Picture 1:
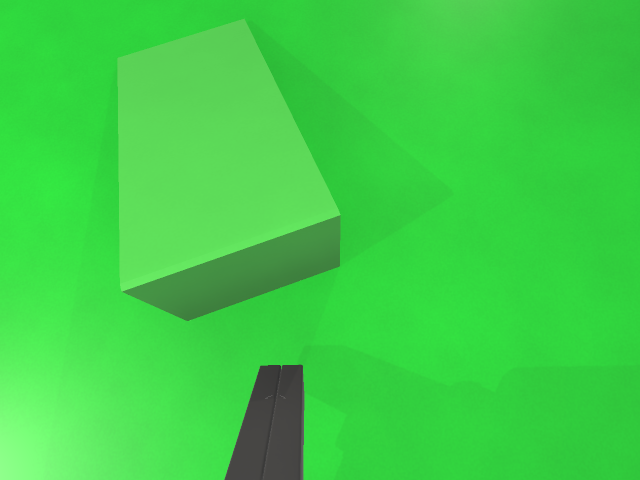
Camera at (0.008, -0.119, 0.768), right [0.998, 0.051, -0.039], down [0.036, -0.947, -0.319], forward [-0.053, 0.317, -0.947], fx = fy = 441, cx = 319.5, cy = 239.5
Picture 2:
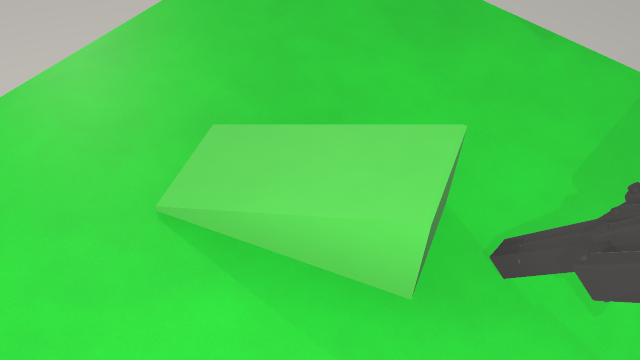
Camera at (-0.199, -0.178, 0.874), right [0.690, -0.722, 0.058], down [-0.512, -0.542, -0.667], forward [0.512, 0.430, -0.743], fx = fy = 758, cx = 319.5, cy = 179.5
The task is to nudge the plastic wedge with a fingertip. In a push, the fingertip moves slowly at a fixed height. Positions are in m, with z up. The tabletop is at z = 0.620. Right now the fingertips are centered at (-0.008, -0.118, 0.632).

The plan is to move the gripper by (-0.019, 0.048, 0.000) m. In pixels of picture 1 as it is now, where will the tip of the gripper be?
(237, 225)

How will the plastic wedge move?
It slides along with almost no turn.
